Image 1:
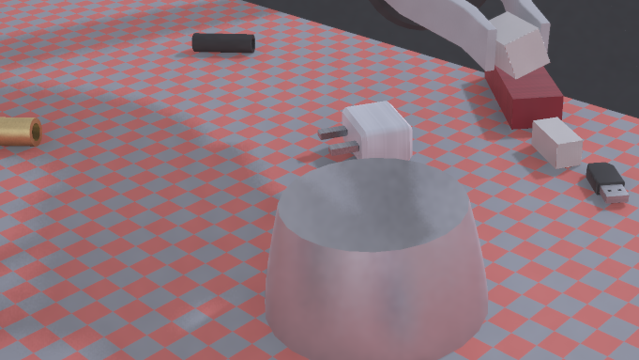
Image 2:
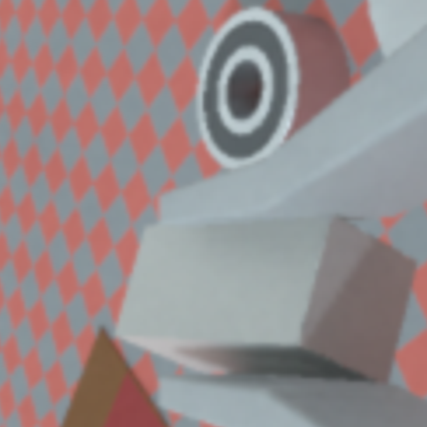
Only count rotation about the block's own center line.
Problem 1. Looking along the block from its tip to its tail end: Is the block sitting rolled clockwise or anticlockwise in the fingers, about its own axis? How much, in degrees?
20 degrees anticlockwise

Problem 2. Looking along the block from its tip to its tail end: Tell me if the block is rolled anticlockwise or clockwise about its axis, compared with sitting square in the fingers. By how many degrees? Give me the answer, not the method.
20 degrees anticlockwise

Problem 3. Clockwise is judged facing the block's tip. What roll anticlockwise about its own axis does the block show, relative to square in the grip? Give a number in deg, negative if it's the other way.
20

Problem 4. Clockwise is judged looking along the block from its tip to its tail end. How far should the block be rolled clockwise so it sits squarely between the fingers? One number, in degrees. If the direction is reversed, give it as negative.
20
